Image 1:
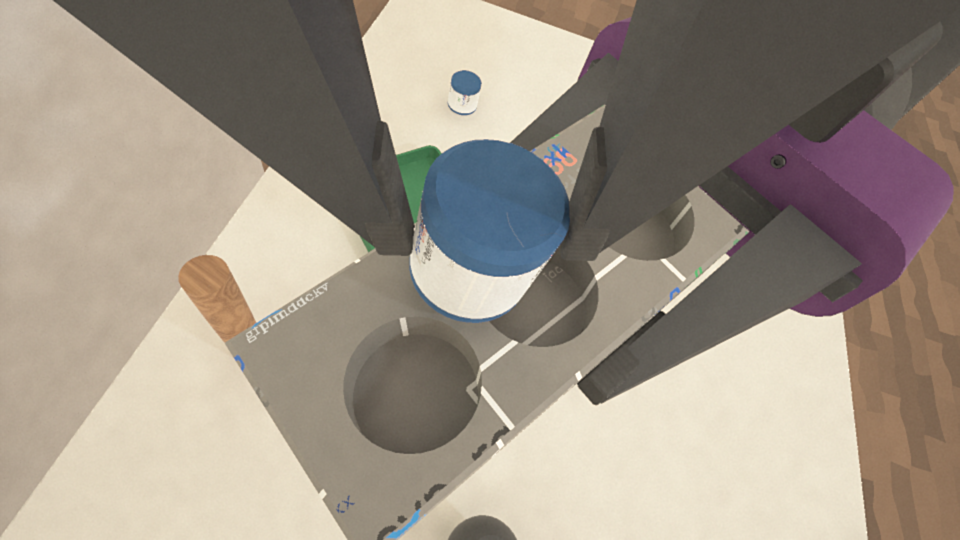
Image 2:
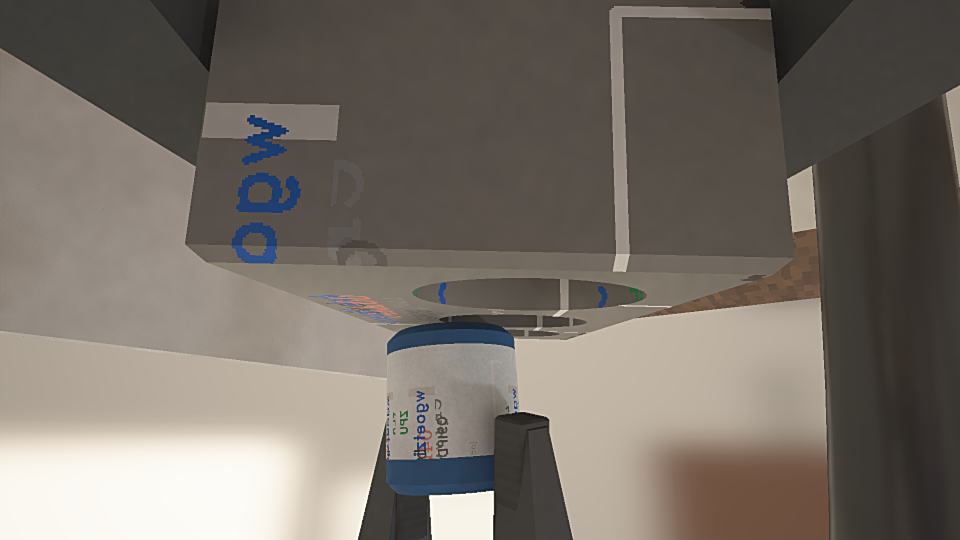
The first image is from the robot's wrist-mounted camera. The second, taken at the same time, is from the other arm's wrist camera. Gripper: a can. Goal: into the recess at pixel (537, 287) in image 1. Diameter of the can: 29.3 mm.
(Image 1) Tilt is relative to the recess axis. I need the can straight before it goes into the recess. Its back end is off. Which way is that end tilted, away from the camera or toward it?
Away from the camera.
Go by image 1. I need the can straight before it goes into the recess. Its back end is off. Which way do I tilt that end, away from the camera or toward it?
Toward the camera.
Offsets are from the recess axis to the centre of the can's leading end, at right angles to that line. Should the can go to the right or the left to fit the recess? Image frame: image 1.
It should go to the right.
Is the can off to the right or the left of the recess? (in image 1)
It's off to the left.
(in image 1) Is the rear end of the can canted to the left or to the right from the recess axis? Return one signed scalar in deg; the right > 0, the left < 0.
+8
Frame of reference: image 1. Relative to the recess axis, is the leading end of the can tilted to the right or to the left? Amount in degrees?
left, 8°
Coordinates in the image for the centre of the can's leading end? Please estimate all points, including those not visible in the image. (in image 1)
(467, 270)
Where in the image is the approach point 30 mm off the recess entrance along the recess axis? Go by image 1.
(564, 225)
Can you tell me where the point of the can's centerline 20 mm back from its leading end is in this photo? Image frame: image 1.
(486, 228)
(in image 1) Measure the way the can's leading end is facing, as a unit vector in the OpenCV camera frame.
[-0.22, 0.45, 0.87]
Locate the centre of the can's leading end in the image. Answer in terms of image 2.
(451, 333)
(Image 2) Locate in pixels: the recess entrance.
(512, 321)
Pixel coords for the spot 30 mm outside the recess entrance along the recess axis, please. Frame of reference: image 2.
(510, 472)
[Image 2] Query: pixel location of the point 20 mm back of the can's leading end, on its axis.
(454, 422)
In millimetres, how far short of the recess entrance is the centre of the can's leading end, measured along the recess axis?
2 mm
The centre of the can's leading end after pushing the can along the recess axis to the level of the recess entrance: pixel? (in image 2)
(451, 324)
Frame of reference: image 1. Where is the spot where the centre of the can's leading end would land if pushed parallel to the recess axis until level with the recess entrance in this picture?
(467, 273)
